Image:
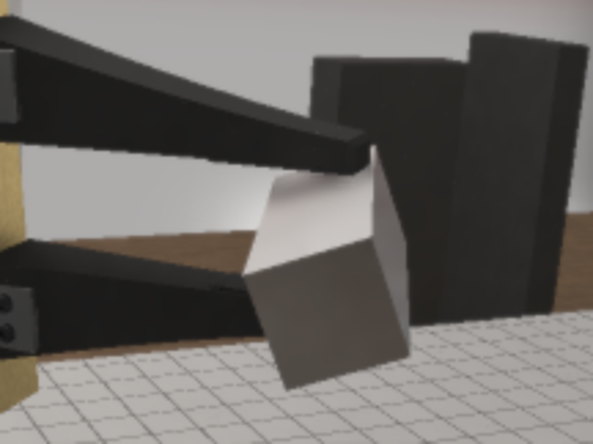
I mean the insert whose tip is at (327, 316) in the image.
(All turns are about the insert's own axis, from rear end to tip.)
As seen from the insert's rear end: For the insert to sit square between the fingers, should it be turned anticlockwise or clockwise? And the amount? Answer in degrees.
anticlockwise, 18°
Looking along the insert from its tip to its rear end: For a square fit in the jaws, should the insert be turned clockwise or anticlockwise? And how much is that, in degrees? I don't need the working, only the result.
clockwise, 18°
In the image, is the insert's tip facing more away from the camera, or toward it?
toward
